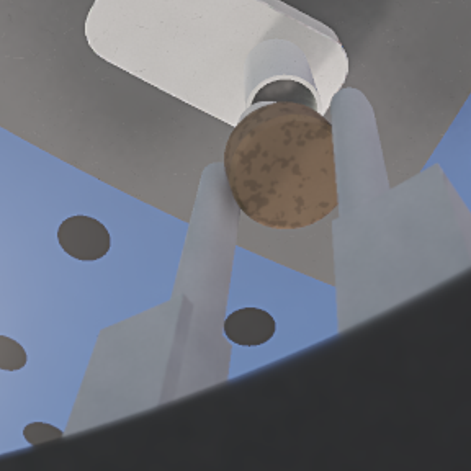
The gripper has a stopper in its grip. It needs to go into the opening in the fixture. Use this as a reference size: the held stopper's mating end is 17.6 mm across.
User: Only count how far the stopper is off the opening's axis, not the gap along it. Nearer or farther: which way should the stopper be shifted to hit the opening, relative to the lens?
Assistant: Farther
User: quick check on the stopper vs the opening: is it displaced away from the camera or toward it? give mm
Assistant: toward the camera, 6 mm
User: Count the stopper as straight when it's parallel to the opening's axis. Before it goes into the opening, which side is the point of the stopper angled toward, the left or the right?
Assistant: It's angled toward the left.
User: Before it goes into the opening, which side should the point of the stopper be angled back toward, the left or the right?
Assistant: It should be angled back toward the right.
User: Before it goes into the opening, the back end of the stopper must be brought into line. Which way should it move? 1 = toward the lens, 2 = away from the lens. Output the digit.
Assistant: 2
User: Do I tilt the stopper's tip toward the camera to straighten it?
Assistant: Yes.
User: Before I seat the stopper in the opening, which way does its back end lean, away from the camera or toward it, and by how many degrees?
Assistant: Toward the camera, by 4 degrees.
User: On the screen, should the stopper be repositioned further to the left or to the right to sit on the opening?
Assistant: It should be repositioned further to the right.
